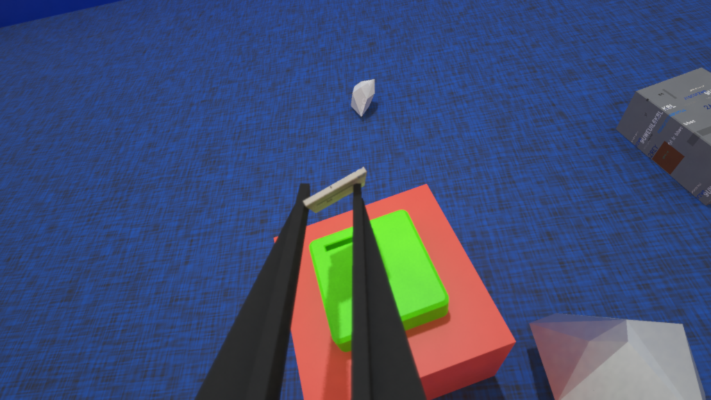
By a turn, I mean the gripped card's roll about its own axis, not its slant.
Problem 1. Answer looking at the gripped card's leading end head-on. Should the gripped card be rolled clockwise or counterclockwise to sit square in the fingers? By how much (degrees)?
Counterclockwise, 30°
